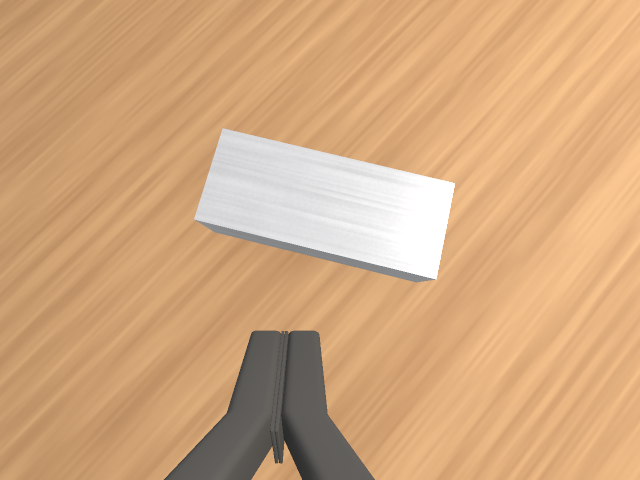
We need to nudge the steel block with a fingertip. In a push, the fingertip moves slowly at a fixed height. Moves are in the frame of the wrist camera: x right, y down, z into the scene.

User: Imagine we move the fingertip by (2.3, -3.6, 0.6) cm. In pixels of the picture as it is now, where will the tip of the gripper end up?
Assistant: (359, 231)

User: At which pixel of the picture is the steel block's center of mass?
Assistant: (325, 209)

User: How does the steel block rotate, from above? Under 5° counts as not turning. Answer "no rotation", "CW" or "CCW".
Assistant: CCW

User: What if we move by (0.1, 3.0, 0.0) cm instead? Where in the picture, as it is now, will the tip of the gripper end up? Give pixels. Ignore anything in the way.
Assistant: (288, 447)

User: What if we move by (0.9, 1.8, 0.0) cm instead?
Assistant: (316, 409)

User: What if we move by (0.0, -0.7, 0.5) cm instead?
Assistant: (287, 321)

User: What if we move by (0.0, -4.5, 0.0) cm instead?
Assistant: (286, 198)
